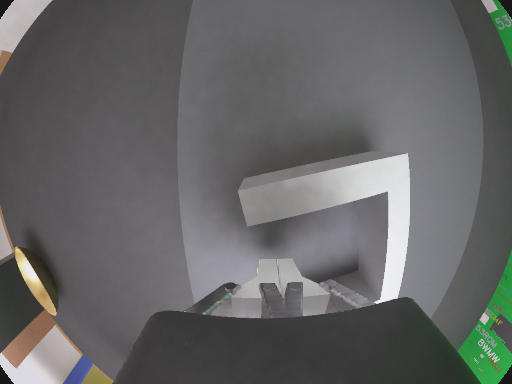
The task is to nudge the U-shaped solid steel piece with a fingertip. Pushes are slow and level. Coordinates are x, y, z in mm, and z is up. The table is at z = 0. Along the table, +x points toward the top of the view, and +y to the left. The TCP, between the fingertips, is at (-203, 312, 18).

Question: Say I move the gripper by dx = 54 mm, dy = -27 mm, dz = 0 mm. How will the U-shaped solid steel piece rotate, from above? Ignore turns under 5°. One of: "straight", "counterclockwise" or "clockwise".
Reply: clockwise
